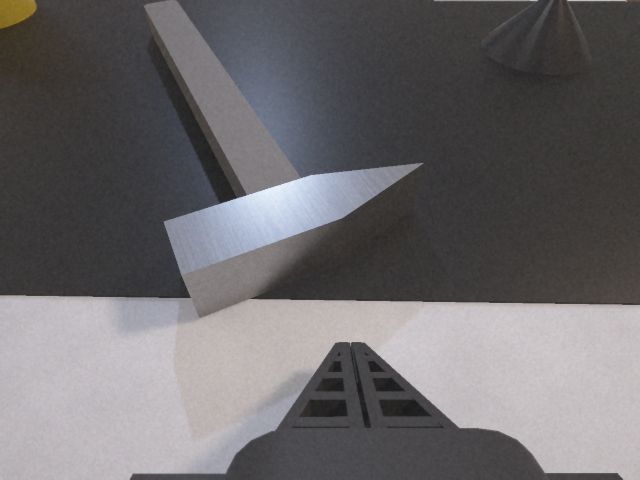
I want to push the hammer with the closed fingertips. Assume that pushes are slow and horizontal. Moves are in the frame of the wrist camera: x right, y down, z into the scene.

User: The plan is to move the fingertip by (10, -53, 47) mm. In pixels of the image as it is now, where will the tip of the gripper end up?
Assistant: (364, 206)

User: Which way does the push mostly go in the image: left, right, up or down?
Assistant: up

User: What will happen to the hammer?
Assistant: It slides, and turns counterclockwise by about 15° (seen from above).

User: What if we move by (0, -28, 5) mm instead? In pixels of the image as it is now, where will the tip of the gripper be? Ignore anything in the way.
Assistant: (348, 267)

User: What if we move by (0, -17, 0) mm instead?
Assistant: (349, 302)
